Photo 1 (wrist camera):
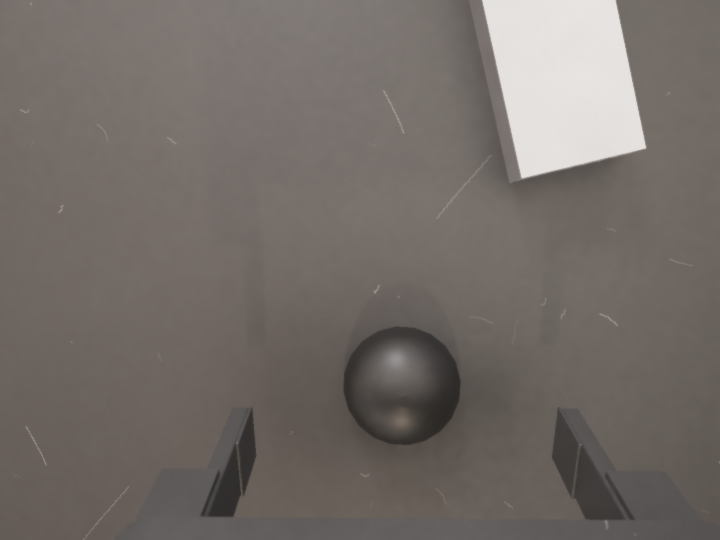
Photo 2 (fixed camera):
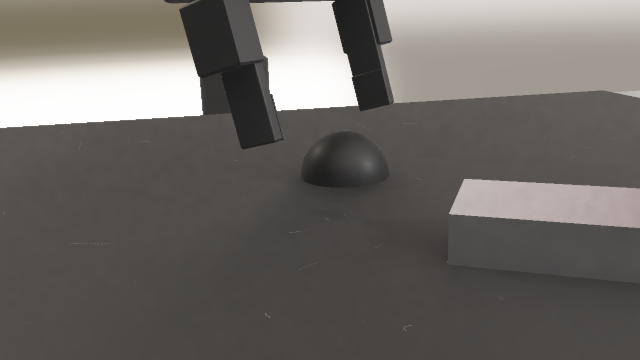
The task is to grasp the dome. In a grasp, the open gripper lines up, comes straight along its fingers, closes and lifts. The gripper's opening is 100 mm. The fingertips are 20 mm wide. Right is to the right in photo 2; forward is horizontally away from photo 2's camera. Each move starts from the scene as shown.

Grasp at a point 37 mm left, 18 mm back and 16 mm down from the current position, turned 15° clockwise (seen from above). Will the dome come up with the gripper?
No.

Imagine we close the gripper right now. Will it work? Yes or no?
No

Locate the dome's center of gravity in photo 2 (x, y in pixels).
[344, 159]
